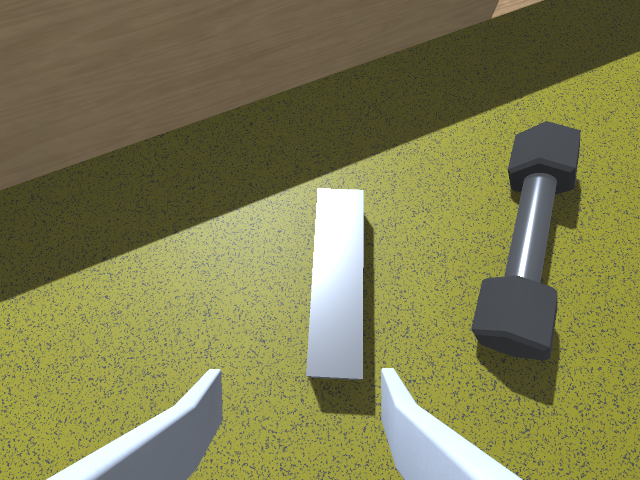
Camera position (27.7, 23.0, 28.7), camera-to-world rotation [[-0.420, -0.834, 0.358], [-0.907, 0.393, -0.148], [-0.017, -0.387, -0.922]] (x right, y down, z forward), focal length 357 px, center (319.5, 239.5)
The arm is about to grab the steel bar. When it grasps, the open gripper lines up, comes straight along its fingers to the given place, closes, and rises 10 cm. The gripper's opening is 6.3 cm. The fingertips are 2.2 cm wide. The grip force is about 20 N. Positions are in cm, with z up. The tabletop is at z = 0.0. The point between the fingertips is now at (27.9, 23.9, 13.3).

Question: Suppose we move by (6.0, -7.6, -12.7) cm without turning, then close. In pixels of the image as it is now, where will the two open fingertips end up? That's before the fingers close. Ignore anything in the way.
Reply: (328, 277) and (405, 276)

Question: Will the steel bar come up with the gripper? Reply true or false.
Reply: false
